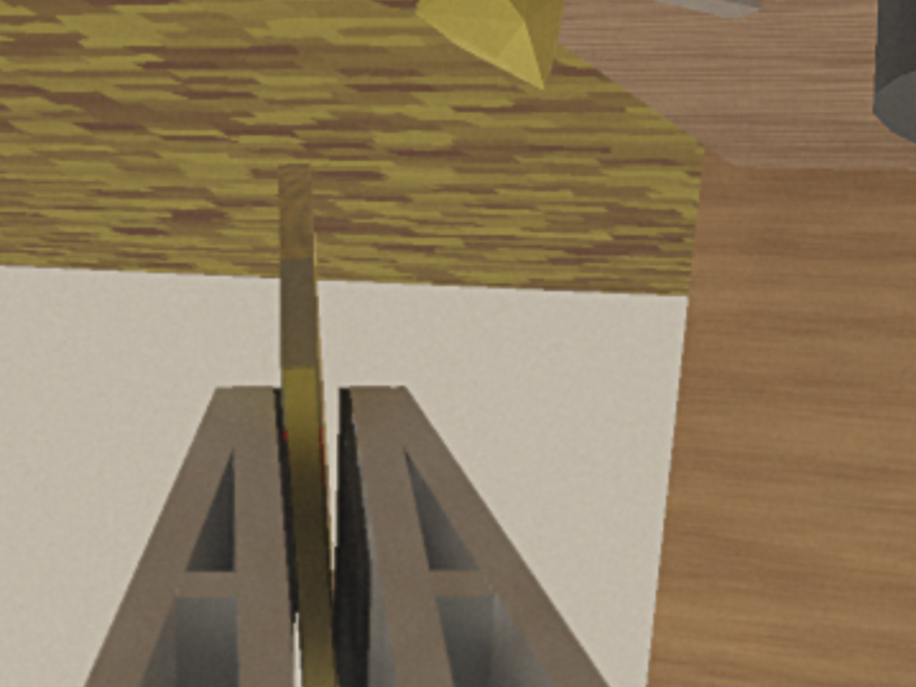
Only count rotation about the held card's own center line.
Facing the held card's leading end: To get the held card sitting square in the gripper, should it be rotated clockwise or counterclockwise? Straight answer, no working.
Counterclockwise

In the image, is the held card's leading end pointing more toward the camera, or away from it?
Away

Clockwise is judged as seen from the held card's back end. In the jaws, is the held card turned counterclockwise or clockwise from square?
Counterclockwise

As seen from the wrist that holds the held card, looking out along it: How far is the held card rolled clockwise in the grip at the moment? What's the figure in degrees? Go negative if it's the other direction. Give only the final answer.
-4
